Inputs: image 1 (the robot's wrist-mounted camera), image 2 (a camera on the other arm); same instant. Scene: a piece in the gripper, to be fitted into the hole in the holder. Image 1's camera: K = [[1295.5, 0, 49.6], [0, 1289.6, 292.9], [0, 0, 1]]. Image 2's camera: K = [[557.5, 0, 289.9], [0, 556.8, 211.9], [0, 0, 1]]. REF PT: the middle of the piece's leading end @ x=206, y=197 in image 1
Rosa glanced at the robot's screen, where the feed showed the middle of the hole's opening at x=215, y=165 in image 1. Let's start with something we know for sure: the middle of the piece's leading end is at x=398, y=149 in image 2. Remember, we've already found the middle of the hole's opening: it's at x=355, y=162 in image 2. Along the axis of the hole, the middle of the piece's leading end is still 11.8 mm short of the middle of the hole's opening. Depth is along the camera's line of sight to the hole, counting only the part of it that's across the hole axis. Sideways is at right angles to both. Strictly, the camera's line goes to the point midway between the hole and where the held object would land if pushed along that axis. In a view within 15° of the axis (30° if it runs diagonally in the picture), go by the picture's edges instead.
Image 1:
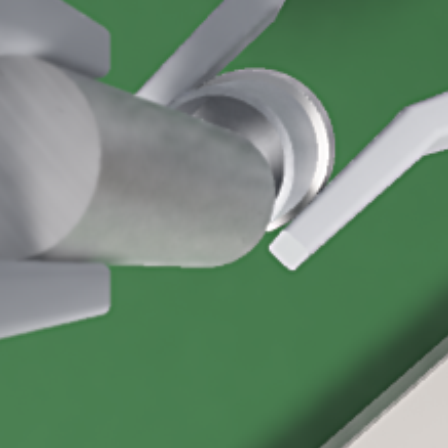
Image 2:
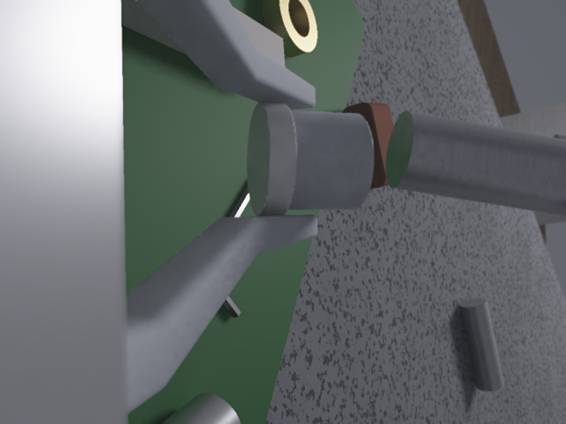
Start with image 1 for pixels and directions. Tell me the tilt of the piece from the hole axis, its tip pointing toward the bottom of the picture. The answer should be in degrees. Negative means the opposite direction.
+11
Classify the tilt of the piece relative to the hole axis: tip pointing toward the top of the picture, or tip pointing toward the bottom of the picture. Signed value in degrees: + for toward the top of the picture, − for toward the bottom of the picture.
-11
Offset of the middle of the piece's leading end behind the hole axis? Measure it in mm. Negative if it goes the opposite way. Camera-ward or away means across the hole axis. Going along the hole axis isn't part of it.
-0.5
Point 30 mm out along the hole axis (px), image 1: x=150, y=192
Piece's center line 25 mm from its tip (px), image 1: x=143, y=184
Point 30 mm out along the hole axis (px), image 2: x=465, y=164
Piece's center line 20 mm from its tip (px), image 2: x=474, y=162
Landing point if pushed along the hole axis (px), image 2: x=354, y=148
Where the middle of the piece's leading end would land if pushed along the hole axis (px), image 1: x=228, y=186
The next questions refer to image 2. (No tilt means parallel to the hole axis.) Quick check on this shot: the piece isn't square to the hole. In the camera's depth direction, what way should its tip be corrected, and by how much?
Toward the camera, 8°
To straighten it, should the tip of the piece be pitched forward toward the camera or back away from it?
The tip should be pitched forward toward the camera.
